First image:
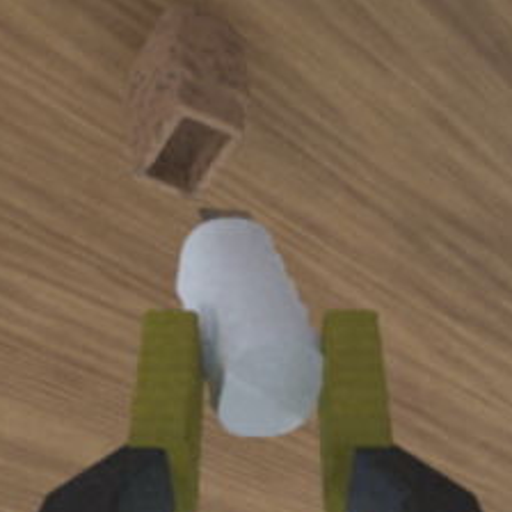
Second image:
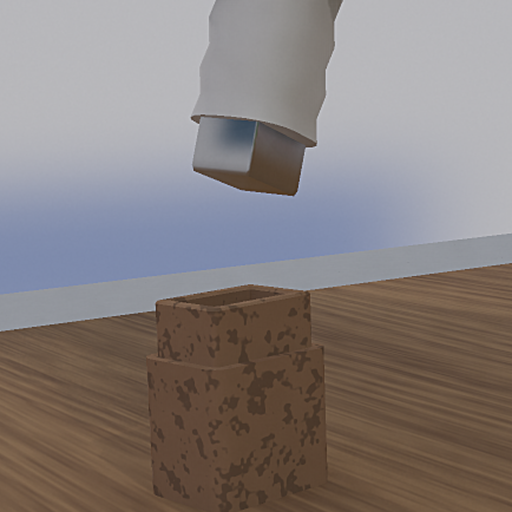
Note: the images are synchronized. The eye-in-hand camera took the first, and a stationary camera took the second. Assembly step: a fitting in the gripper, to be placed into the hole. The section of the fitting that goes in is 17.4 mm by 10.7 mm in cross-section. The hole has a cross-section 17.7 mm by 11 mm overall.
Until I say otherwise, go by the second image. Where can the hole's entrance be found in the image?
(233, 295)
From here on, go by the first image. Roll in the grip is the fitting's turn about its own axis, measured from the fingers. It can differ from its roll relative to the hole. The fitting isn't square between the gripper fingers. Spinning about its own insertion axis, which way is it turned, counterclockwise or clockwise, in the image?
clockwise
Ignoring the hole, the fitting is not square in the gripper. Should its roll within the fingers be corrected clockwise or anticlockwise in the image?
Anticlockwise
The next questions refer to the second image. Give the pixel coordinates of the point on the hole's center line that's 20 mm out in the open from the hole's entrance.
(228, 177)
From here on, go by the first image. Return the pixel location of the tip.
(216, 245)
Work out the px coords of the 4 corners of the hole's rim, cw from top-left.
(184, 116), (231, 137), (191, 194), (145, 176)
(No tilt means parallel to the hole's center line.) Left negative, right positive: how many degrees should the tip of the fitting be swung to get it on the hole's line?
8.8°
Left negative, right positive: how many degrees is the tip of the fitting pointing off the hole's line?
-8.8°
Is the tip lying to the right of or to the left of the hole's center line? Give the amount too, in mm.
right, 4.8 mm
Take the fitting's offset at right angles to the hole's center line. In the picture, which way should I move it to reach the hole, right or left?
left
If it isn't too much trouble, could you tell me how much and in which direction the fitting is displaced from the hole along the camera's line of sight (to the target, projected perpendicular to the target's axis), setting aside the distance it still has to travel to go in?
6.5 mm away from the camera
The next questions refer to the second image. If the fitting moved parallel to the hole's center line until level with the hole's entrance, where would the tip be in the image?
(249, 302)
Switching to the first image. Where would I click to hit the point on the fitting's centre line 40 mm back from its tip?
(264, 371)
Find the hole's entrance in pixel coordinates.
(187, 157)
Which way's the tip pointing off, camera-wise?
Away from the camera.
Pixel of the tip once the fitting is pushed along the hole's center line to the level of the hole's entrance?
(211, 179)
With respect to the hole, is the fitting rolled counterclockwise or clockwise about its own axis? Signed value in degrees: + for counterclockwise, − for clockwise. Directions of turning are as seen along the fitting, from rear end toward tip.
18.5
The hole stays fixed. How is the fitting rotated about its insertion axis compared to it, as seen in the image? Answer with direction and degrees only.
counterclockwise 18.5 degrees
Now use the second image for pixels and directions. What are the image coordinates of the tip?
(244, 183)
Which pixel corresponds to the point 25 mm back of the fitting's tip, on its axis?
(272, 31)
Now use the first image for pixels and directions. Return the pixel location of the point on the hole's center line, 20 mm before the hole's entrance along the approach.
(191, 225)
